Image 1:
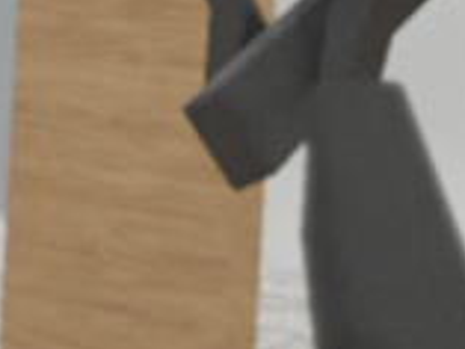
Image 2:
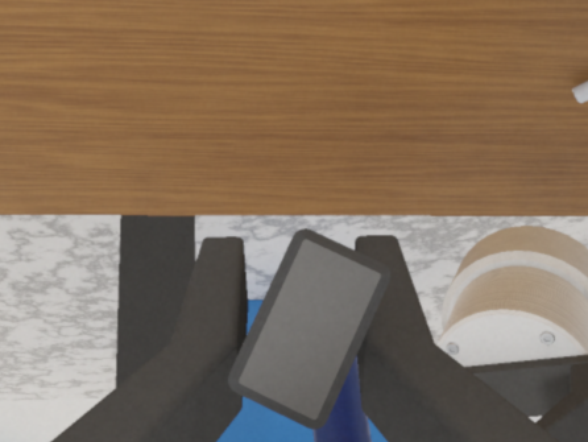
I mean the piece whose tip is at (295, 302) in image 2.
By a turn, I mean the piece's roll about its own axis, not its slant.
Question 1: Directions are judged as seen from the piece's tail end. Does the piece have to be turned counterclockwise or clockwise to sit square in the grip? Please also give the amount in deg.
26° counterclockwise
